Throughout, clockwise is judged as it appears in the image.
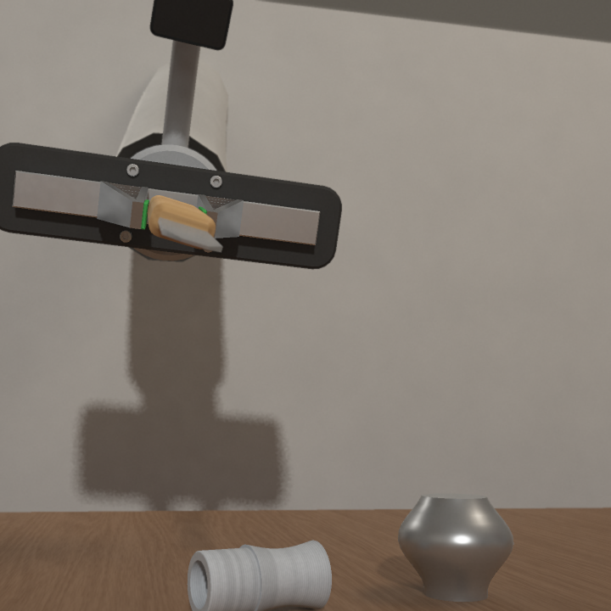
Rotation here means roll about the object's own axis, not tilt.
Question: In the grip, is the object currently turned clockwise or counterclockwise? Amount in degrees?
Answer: Clockwise, 10°
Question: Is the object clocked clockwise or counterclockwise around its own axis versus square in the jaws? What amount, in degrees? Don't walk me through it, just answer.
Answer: Clockwise, 10°
